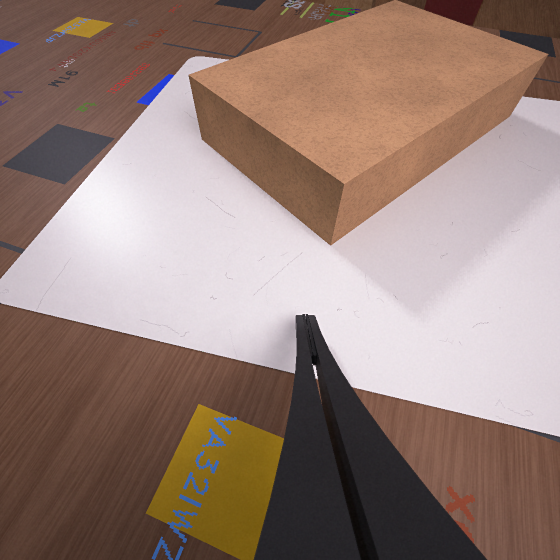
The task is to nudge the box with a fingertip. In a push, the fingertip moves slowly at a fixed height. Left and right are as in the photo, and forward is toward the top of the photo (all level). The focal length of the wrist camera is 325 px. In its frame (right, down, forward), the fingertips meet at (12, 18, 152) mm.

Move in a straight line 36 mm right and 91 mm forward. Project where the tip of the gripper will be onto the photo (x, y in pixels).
(356, 186)

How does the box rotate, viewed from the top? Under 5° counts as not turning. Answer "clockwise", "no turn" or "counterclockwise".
no turn

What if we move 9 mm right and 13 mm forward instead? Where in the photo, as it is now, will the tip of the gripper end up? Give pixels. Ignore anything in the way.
(322, 295)
